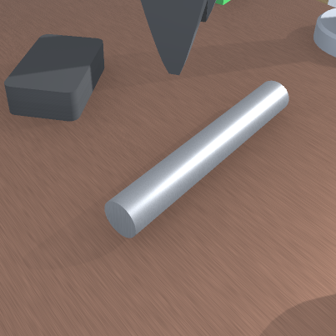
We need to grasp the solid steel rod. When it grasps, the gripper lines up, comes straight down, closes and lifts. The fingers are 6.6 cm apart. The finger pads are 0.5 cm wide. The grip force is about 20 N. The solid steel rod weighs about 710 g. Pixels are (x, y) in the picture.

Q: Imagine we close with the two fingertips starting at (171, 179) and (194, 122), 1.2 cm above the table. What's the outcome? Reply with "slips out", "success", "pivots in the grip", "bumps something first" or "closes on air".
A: bumps something first
